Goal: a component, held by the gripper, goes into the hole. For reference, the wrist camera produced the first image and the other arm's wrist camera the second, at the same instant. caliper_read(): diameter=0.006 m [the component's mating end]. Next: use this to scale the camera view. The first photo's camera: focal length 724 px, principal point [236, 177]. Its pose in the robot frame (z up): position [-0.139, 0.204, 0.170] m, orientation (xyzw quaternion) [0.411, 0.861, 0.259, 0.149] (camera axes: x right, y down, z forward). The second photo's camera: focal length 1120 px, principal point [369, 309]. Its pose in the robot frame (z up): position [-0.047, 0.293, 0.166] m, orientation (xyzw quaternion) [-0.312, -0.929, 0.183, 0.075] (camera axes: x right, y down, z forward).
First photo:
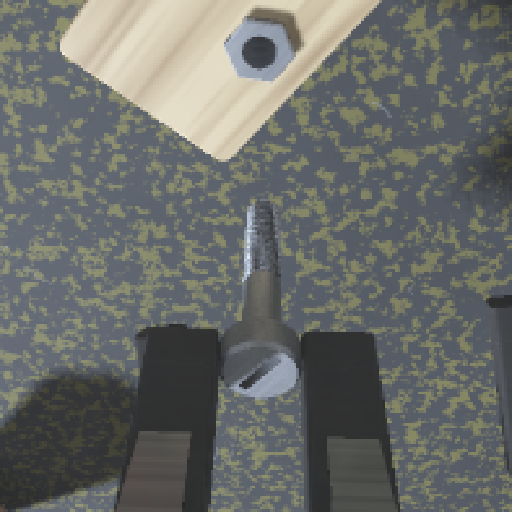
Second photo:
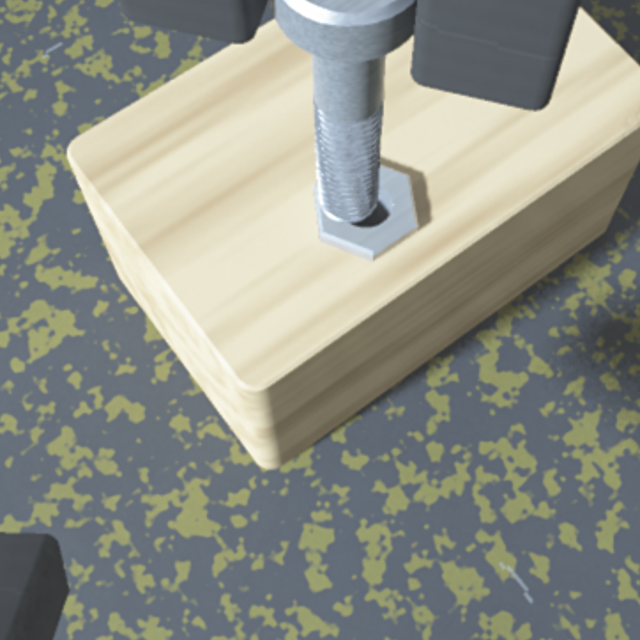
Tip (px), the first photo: [264, 212]
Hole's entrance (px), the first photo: [259, 52]
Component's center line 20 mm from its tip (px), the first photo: [261, 294]
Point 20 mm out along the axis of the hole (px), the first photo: [257, 101]
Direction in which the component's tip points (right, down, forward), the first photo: [0.05, -0.57, 0.82]
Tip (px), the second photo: [348, 197]
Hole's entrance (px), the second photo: [365, 203]
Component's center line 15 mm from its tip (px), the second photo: [348, 112]
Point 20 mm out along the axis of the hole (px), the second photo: [369, 118]
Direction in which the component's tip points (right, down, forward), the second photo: [-0.02, 0.38, 0.92]
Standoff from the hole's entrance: 30.7 mm
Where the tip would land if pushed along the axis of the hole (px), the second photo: [346, 317]
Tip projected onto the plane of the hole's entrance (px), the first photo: [265, 122]

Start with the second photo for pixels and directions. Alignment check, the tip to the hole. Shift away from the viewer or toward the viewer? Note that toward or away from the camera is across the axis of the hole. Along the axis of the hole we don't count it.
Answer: Away

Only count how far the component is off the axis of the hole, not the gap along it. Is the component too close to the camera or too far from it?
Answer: Too close

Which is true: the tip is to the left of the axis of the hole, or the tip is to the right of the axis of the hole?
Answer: Left

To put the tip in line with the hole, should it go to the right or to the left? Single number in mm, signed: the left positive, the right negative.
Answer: -2.0

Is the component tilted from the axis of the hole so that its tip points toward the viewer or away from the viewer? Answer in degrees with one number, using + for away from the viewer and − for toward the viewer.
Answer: 0
